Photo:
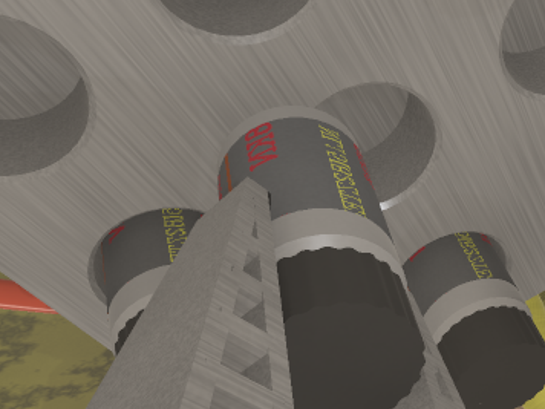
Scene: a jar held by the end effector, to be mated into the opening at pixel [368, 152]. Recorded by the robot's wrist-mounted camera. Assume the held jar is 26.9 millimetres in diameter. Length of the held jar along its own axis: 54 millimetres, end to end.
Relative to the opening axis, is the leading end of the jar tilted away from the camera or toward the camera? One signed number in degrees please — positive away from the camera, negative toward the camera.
5
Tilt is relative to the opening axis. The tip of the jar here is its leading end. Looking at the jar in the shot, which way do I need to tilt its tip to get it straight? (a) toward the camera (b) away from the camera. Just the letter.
a
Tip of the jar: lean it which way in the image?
Left
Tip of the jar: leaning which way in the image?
Right
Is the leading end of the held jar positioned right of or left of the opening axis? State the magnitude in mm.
Left, 15.3 mm
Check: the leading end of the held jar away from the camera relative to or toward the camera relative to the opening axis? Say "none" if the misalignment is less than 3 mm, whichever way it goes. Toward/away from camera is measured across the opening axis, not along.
Toward
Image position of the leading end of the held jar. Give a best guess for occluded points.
x=289, y=165
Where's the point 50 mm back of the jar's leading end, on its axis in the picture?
x=332, y=349
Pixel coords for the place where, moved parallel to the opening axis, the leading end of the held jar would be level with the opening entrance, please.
x=278, y=134
